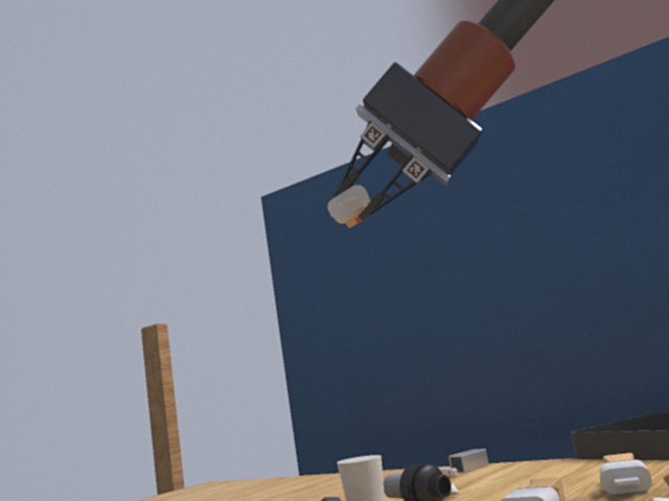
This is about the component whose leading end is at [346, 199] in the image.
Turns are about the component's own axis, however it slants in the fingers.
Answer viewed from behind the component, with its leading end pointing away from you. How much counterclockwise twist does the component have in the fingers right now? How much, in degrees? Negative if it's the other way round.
+18
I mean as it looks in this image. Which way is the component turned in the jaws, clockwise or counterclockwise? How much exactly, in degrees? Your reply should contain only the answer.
18 deg clockwise
